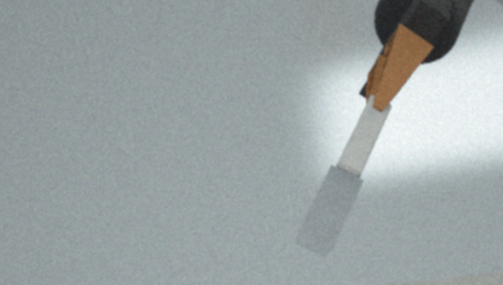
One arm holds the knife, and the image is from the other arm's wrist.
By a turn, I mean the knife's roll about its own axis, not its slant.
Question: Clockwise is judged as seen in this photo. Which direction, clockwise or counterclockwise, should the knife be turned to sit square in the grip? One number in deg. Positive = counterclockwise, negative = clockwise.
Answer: -9
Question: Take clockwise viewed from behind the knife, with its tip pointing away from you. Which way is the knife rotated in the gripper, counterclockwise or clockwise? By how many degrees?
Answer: clockwise, 9°
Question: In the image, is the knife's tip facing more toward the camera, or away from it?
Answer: toward
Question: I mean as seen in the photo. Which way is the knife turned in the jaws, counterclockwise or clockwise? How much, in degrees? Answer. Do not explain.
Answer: counterclockwise, 9°
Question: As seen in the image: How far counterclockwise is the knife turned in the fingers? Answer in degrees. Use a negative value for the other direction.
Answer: 9
